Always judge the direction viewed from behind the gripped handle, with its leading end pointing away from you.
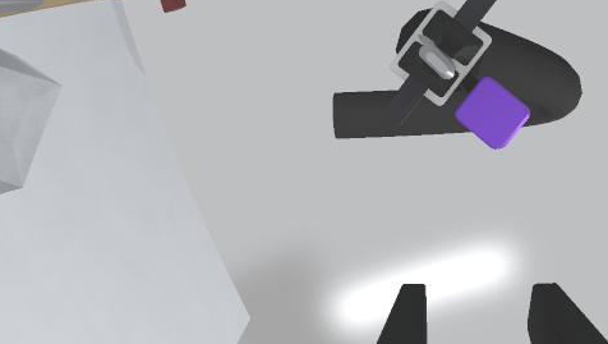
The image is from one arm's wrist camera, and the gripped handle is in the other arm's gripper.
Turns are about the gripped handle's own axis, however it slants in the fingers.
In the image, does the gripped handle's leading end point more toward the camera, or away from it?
Toward

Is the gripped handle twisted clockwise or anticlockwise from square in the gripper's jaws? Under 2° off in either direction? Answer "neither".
Anticlockwise
